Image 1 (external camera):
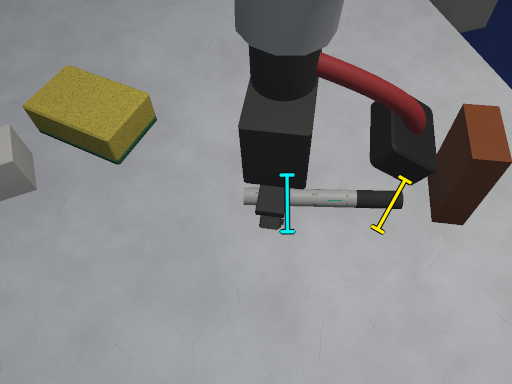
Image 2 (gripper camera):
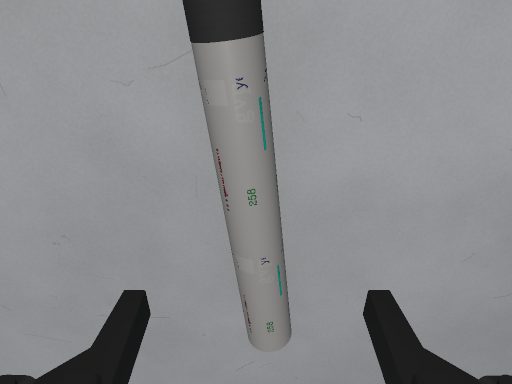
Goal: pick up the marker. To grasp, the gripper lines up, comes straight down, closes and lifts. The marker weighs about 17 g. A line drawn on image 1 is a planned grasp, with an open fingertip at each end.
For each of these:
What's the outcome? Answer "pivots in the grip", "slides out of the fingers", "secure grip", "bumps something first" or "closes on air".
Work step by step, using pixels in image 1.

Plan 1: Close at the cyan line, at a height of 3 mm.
Open fingertips: (287, 231) and (287, 174)
Way in: clear.
The fingers overlap it by 14 mm from their tips.
Width at the pads: 15 mm
Once gripped, the pads press on it head-on.
Weight: about 17 g
Center of mass: (322, 198), 31 mm horizontally from the middle of where it's gripped
The pads can hold that.
Answer: secure grip
